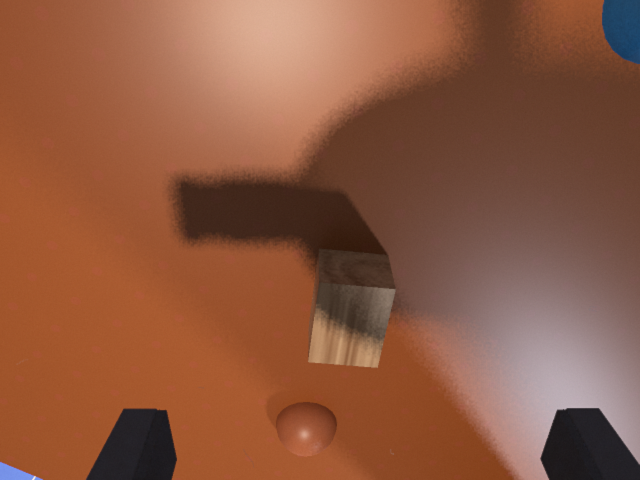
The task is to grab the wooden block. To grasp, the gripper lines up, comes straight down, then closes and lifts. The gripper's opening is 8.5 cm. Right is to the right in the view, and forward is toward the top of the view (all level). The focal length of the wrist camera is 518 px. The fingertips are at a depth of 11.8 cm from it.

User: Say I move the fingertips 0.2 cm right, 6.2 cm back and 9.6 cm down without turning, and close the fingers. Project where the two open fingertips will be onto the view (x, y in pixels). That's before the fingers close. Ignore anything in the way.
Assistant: (249, 349) and (439, 349)

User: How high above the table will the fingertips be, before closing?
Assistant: 1.2 cm

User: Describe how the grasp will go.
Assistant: It's held firmly, and lifts cleanly.

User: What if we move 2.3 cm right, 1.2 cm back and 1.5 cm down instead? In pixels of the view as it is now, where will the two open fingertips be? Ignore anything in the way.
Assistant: (281, 418) and (603, 418)

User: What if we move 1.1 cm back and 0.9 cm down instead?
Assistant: (187, 433) and (524, 433)

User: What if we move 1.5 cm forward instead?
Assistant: (162, 388) and (562, 388)

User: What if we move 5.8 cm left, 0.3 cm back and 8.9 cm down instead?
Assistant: (76, 244) and (302, 244)

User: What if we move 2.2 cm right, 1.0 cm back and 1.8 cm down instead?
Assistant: (275, 402) and (593, 402)

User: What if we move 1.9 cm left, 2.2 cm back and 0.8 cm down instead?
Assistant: (118, 466) and (442, 466)
